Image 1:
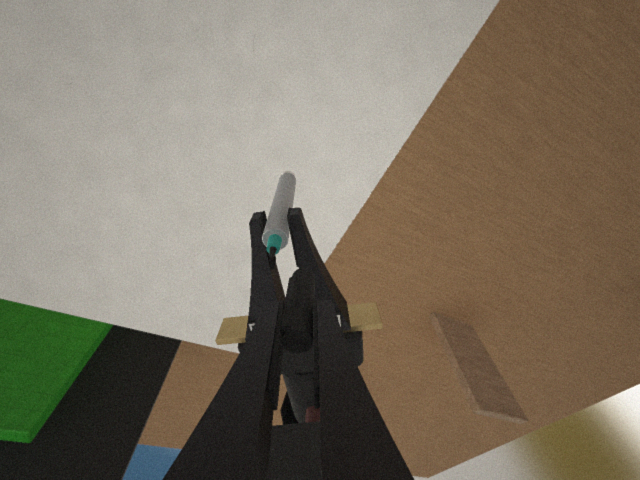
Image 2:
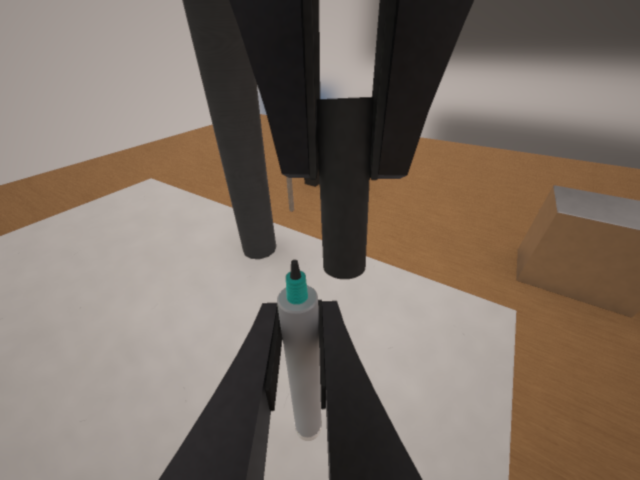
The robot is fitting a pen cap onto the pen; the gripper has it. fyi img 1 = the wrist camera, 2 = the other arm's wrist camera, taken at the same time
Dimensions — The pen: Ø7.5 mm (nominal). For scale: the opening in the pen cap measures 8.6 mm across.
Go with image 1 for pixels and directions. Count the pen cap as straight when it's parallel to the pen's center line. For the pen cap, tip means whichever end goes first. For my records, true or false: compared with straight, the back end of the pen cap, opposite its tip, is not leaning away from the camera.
True
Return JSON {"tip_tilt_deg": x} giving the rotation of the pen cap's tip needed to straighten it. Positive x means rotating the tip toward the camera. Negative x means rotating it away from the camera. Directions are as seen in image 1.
{"tip_tilt_deg": 5}
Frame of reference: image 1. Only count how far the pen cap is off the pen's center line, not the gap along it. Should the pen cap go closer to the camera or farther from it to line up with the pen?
Closer
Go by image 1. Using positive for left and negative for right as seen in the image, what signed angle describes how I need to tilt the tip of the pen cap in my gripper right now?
3°
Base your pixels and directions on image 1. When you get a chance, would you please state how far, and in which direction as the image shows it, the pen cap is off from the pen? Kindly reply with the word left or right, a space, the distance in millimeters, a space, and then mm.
right 16.8 mm
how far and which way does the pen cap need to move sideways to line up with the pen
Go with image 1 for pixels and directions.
16.8 mm left
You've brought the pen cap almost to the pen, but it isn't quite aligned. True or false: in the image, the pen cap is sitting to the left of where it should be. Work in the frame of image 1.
False
